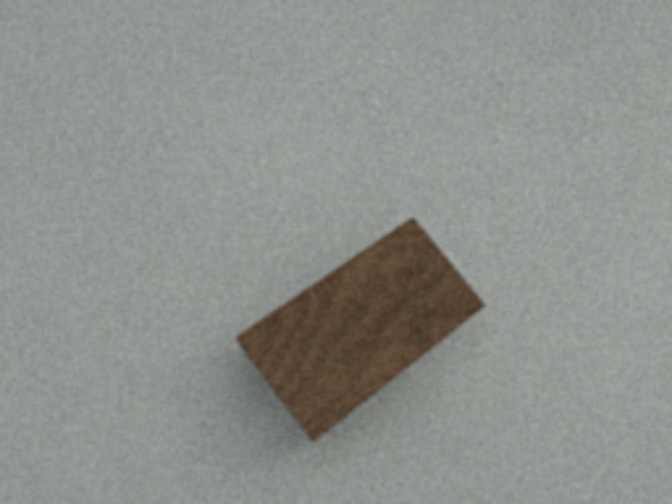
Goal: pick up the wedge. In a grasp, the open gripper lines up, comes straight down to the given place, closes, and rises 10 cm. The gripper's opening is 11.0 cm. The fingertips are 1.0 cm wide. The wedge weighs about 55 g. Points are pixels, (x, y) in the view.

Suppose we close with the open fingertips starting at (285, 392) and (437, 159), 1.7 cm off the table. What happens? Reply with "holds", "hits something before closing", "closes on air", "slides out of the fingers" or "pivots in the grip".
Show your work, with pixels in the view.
Way in: a finger hits the wedge at (272, 381).
Answer: hits something before closing
